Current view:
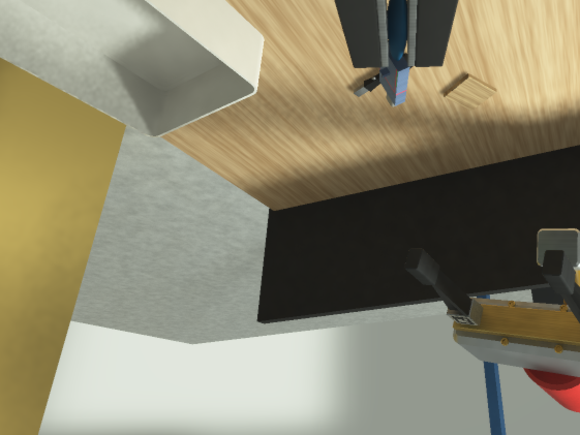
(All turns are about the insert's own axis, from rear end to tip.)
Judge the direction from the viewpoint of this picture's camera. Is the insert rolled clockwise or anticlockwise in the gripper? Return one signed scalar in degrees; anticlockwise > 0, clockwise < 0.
+28
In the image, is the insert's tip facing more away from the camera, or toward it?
Away
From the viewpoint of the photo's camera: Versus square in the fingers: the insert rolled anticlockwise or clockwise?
Anticlockwise
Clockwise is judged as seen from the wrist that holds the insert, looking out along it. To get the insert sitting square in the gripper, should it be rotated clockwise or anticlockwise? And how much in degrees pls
Clockwise, 28 degrees
